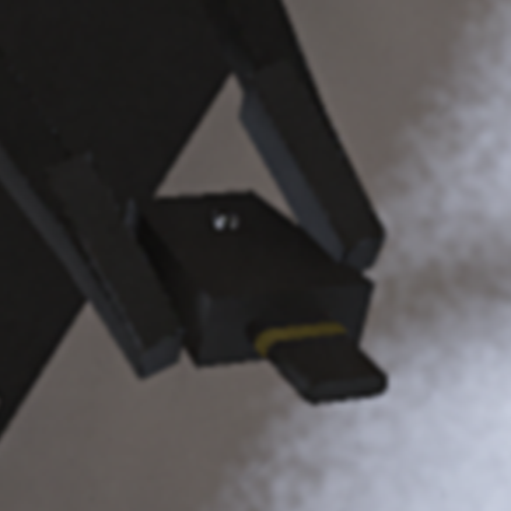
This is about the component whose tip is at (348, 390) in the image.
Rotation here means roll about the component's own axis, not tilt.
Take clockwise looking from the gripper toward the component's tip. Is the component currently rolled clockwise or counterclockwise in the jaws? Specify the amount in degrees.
counterclockwise, 25°
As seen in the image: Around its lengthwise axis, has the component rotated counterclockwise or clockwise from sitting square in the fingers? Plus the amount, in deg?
clockwise, 25°
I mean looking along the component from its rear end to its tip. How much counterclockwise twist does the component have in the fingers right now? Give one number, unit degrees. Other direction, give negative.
25
